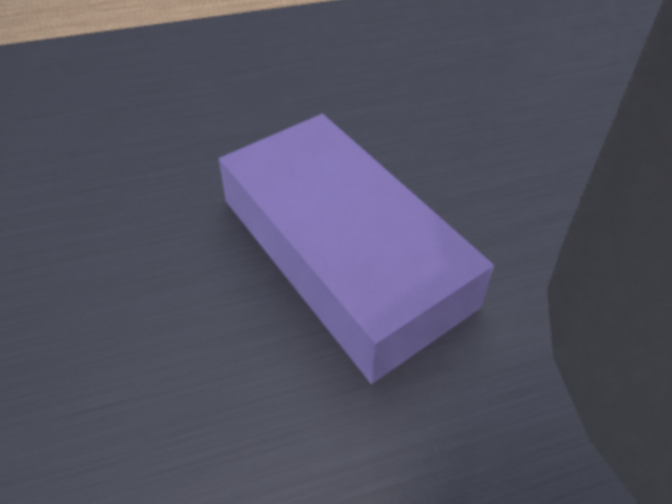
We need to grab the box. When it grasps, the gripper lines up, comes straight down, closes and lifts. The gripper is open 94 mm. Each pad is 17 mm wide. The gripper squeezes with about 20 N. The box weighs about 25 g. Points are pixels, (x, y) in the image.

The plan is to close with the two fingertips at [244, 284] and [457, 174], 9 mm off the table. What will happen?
It's held firmly, and lifts cleanly.
